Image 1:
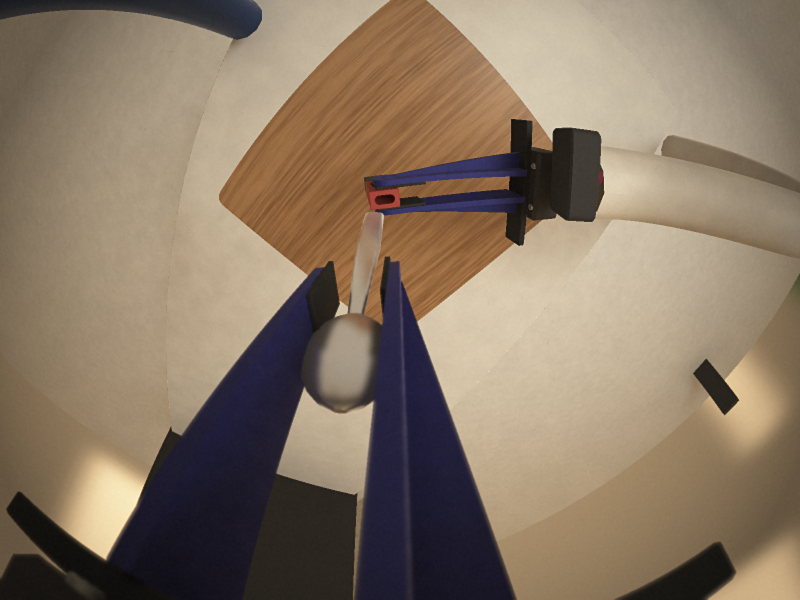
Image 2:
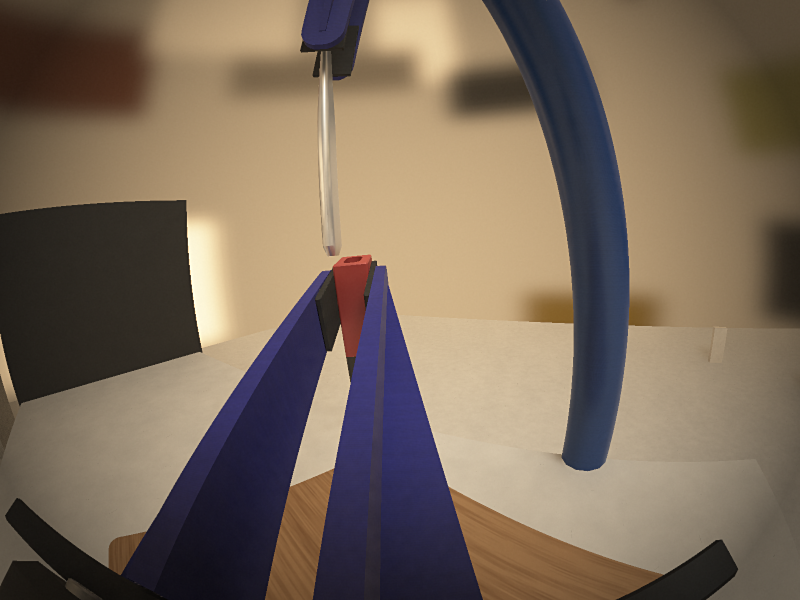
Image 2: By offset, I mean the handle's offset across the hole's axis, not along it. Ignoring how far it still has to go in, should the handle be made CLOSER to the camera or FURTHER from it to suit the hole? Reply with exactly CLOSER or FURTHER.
CLOSER

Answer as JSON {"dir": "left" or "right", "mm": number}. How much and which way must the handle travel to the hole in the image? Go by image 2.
{"dir": "right", "mm": 7.7}

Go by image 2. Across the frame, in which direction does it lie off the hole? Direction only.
left

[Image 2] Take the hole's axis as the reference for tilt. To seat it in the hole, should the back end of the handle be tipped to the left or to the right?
left

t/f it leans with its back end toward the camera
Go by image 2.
false
